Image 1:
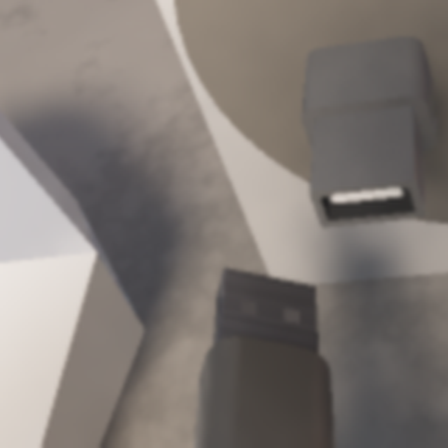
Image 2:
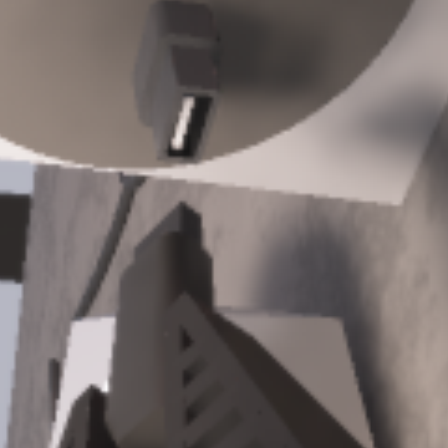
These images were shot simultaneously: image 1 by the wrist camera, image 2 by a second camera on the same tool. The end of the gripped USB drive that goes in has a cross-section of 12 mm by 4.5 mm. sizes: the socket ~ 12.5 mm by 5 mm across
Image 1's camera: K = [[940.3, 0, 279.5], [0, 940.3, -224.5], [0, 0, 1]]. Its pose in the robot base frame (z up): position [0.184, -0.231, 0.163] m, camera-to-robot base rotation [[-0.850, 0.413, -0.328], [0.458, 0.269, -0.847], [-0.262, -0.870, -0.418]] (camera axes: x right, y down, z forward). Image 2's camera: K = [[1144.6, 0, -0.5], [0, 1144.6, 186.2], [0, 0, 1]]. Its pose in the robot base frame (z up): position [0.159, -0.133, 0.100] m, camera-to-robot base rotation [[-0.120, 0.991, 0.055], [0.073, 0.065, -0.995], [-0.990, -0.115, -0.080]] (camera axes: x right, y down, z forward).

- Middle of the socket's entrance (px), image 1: (367,204)
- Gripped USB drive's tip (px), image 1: (266,288)
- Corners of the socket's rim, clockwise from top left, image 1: (318,197), (409,187), (416,212), (327,221)
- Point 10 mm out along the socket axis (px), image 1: (366,272)
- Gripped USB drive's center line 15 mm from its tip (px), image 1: (264,396)
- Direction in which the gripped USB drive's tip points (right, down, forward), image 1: [0.00, -0.27, 0.96]
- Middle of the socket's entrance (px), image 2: (188,126)
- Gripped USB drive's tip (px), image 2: (167,232)
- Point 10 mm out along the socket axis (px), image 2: (196,162)
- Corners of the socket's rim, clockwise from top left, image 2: (183,92), (213,96), (194,159), (165,155)
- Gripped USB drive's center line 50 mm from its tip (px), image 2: (159,433)
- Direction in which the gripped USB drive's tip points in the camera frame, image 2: [0.15, -0.46, 0.88]
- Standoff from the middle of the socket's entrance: 13 mm
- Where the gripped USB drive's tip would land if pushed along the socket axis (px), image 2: (159,185)
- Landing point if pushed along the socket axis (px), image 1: (275,203)
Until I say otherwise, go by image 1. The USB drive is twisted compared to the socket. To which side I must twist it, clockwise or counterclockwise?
Counterclockwise
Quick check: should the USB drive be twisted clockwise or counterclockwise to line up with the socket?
counterclockwise
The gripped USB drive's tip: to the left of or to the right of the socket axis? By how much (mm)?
Left, 13 mm
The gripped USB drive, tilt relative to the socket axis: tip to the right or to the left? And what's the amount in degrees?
Left, 5 degrees
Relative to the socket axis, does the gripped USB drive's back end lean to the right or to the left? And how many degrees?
Right, 5 degrees
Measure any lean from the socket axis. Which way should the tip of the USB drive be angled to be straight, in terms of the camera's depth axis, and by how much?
Toward the camera, 11°
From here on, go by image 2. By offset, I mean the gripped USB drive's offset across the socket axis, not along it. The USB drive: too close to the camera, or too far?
Too far
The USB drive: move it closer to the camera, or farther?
Closer
